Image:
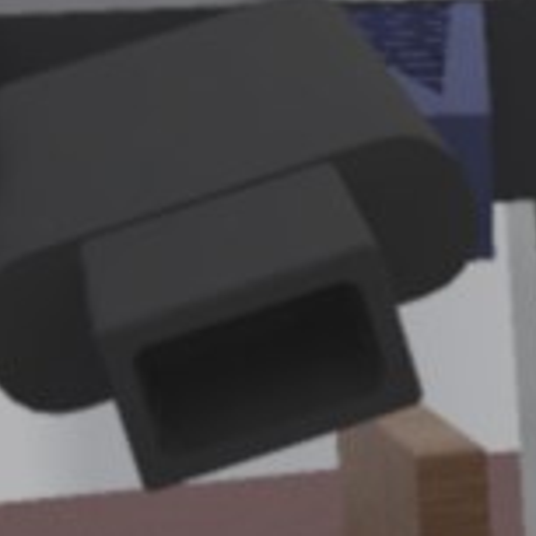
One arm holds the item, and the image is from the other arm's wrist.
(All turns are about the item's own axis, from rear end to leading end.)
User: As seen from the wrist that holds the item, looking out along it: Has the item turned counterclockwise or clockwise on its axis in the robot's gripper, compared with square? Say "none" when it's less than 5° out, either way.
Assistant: Clockwise
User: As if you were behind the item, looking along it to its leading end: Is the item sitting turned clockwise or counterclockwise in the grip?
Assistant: Clockwise
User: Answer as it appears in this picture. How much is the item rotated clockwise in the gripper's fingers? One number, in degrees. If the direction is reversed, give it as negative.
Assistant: -16
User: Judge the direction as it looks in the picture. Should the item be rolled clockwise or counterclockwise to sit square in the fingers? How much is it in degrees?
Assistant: Clockwise, 16°
